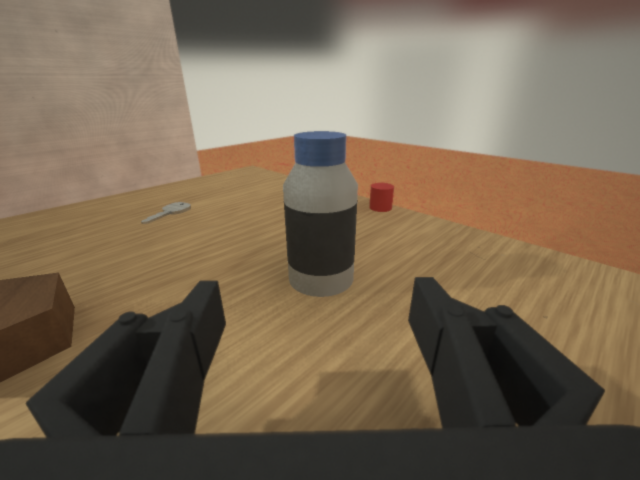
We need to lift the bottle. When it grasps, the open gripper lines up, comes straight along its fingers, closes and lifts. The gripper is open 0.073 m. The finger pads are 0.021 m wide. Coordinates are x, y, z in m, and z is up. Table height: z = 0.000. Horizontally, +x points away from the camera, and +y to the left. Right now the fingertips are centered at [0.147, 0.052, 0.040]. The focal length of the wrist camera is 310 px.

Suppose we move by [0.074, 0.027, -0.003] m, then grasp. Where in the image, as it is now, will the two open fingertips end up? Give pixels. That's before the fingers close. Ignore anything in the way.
[211, 229] and [333, 227]

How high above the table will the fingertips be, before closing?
0.037 m

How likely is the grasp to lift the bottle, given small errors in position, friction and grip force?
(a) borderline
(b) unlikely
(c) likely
b

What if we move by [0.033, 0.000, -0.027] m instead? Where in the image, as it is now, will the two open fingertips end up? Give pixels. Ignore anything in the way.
[247, 304] and [388, 301]
